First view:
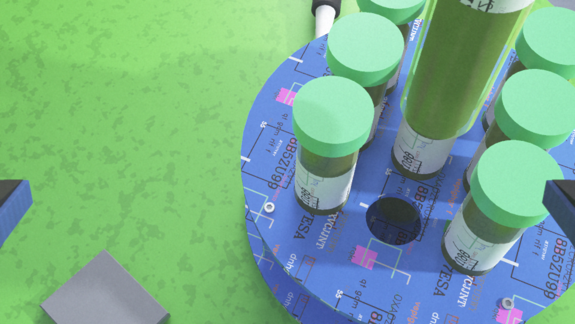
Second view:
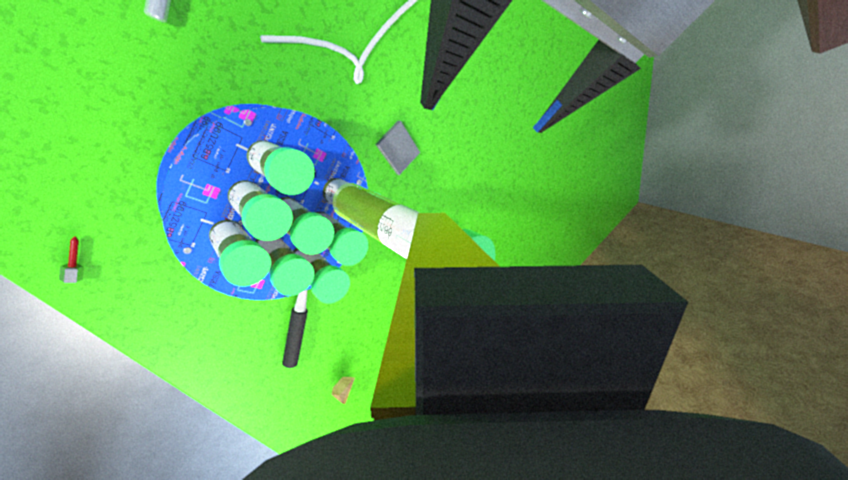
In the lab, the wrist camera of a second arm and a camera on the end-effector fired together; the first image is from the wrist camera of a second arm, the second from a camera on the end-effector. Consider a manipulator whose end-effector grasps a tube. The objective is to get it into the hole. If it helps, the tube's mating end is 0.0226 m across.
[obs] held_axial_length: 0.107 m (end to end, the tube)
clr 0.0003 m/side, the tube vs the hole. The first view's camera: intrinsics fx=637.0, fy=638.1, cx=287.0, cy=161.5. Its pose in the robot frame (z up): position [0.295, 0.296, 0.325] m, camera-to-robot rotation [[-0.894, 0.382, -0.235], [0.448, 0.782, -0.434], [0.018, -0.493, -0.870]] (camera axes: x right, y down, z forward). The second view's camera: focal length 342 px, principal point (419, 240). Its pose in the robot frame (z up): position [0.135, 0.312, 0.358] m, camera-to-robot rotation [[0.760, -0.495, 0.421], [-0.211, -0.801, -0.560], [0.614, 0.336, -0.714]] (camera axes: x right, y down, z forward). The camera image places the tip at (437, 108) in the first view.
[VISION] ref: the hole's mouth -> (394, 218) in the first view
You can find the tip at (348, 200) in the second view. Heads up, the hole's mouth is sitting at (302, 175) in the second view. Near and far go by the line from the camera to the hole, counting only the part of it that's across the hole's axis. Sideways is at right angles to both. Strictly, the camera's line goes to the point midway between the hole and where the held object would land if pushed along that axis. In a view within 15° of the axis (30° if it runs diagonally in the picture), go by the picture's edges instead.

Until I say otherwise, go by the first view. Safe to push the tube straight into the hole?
Yes. It's lined up and straight, so guide it straight in.
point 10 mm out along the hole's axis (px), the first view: (398, 207)
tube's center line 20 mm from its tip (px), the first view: (454, 66)
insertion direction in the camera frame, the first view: [-0.02, 0.49, 0.87]
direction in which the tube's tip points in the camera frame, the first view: [-0.02, 0.49, 0.87]
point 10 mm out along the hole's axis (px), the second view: (307, 177)
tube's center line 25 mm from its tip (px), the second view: (369, 211)
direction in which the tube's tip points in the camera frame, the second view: [-0.61, -0.34, 0.71]
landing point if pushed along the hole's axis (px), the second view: (302, 175)
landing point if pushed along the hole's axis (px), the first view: (394, 218)
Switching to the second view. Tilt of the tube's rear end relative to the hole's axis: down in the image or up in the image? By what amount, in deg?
0.0°
